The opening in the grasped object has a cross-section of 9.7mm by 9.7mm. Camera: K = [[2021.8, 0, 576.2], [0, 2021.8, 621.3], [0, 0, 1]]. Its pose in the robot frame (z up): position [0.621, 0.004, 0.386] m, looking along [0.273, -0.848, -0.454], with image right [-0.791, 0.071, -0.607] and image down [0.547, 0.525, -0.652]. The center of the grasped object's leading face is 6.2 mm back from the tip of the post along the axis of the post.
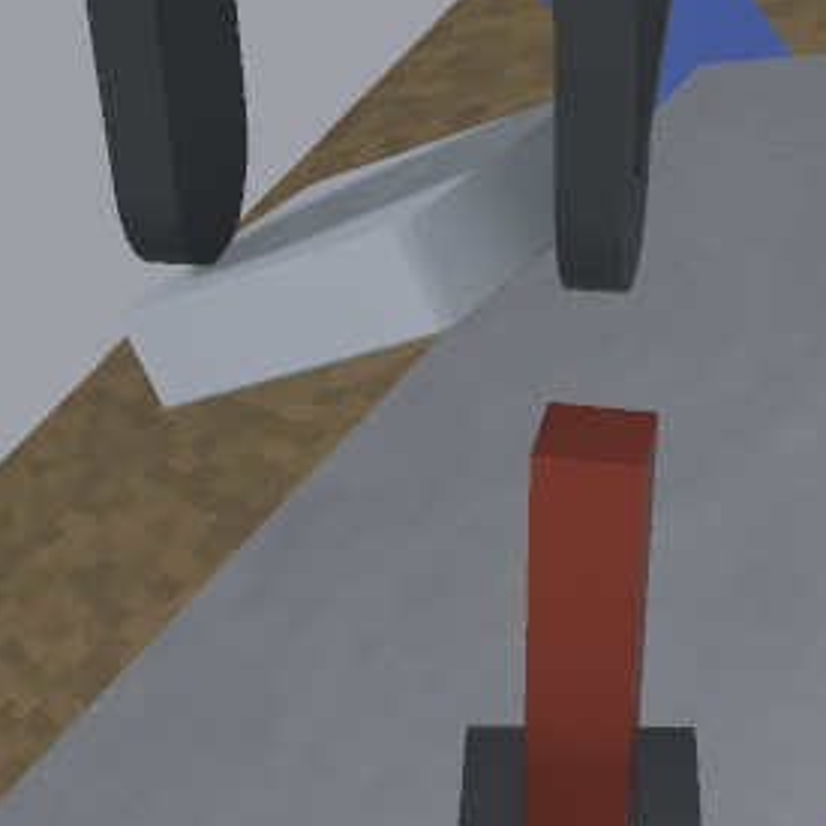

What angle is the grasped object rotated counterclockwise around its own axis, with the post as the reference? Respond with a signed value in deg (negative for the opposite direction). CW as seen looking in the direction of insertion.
-18
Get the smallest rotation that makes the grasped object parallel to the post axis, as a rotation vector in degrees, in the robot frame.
[-10, -24, -7]
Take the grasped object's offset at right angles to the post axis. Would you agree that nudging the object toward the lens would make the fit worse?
No
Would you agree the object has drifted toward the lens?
No
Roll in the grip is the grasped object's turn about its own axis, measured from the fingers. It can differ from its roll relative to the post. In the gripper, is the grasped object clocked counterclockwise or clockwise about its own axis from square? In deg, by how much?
19° clockwise
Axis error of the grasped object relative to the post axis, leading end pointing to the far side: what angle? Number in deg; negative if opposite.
-12
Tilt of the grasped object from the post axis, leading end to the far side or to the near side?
near side
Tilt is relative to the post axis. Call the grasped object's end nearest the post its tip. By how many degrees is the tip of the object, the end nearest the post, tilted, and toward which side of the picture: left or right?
24° to the right
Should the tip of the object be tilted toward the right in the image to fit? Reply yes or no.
no
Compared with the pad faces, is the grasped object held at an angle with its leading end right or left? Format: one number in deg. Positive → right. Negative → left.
24
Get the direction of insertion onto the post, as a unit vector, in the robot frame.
[0.63, -0.04, -0.77]
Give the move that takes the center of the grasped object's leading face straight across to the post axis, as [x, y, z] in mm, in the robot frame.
[-10.5, 8.9, -9.0]
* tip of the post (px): (595, 433)
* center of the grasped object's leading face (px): (395, 297)
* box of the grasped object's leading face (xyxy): [158, 186, 625, 413]
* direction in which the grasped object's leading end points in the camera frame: [0.39, 0.85, 0.36]
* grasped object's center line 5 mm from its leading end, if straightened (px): (394, 231)
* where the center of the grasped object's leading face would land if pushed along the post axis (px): (397, 375)
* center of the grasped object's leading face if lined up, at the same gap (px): (598, 353)
